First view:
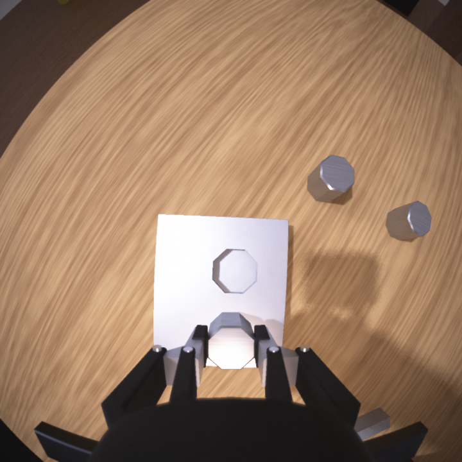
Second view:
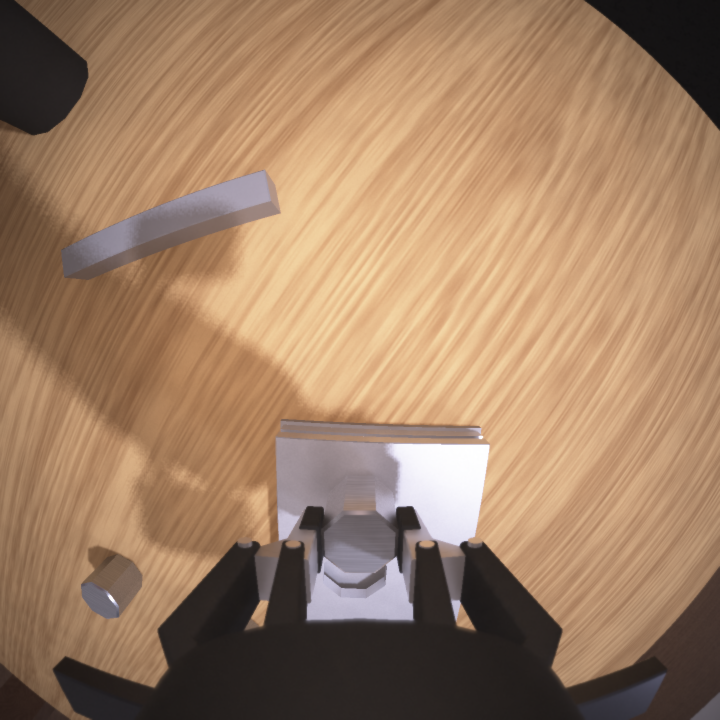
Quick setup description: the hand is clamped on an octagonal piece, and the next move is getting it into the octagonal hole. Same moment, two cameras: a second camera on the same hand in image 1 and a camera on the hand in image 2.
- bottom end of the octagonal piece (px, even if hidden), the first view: [230, 330]
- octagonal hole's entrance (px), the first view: [234, 271]
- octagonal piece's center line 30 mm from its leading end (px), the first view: [231, 345]
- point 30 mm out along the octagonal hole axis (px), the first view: [235, 273]
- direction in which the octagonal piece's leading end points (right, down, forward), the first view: [-0.02, 0.09, 1.00]
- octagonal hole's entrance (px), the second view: [354, 575]
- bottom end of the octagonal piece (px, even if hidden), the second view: [361, 502]
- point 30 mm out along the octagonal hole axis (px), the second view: [353, 616]
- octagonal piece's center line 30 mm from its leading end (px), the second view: [359, 537]
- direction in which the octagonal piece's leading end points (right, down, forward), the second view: [0.02, -0.09, 1.00]
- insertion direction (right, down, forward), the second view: [0.00, -0.12, 0.99]
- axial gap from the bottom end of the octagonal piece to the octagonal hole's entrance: 0.5 mm
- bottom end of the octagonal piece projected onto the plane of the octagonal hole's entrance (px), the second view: [361, 502]
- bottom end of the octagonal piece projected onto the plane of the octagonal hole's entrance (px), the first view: [230, 330]
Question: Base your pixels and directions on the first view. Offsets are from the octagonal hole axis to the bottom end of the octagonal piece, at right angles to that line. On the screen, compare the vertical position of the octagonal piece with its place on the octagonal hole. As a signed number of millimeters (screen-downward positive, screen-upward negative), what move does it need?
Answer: -42.1 mm
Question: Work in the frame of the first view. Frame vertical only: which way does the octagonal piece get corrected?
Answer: Toward the top
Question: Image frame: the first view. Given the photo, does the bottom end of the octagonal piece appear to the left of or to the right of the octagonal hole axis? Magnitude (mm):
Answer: left, 3.1 mm
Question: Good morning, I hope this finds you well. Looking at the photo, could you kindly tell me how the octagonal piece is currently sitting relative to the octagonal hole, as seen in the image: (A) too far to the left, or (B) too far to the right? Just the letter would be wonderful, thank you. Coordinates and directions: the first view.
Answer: A
